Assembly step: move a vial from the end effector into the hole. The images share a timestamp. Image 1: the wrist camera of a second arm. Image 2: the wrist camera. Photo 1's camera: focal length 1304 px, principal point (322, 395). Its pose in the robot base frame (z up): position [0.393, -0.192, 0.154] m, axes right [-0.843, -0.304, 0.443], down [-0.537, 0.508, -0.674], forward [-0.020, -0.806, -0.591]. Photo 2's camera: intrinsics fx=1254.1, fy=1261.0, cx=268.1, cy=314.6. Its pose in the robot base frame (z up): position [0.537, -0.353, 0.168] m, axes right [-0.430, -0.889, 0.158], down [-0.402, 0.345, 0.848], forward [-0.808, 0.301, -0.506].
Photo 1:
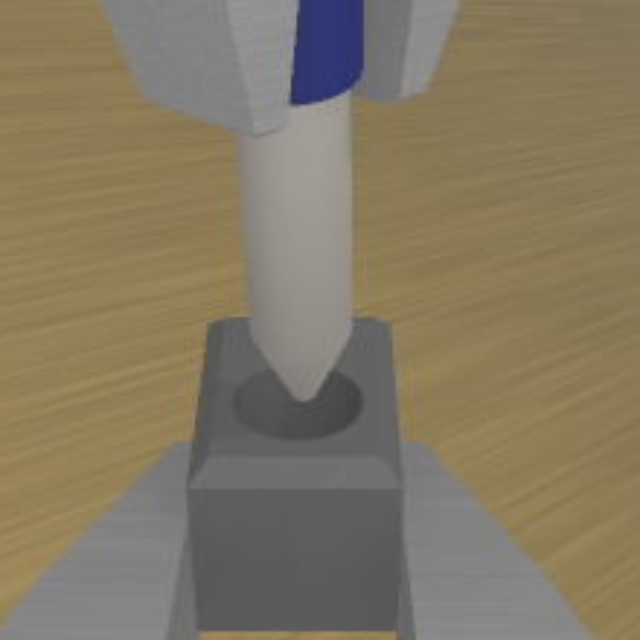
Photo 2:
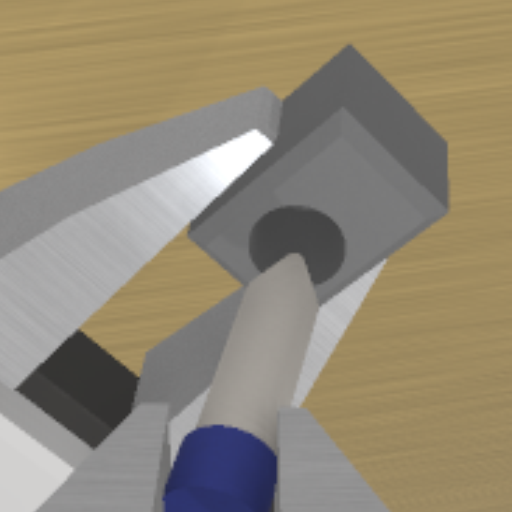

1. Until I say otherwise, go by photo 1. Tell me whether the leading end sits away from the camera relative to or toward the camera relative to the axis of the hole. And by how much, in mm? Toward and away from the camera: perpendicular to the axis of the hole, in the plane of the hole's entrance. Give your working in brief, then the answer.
Photo 1: leading end at (303, 392), hole at (298, 401)
Photo 2: leading end at (295, 260), hole at (297, 247)
Let g be the gap along the axis, d the offset away from photo 1's camera, and s the offset to the right in photo 1
s ≈ 0.7 mm
In photo 1 it looks 0.9 mm out along the axis: 0.81 g + 0.58 d = 0.9
In photo 2 it looks 1.8 mm out along the axis: 0.56 g - 0.66 d + 0.51 s = 1.8
Solving: g = 1.7 mm, d = -0.8 mm
Answer: Toward, 0.8 mm
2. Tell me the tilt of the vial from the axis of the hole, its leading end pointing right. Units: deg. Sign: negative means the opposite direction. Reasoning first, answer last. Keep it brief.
Leading end at (303, 392)
30 mm back along its center line: (293, 156)
If it were straight, that would be at (301, 132)
The difference has a component of 7.6 px left
At about 10.78 px/mm, that's 7.6 / 10.78 = 0.7 mm
Its rear end leans asin(0.7 / 30) = 1° that way, so its leading end points right
Answer: 1
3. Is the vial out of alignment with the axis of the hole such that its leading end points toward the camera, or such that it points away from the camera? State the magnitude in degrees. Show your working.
If it were straight, the vial would be seen about 55° from end-on
It's seen about 46° from end-on
Its rear end leans 55 - 46 = 9° toward the camera, so its leading end points away from the camera
Answer: Away, 9°
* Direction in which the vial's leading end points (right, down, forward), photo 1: [0.02, 0.72, 0.70]
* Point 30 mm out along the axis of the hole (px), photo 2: (277, 380)
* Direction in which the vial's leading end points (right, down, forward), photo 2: [0.22, -0.65, 0.72]
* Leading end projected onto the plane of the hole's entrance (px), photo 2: (296, 253)
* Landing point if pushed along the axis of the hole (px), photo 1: (304, 405)
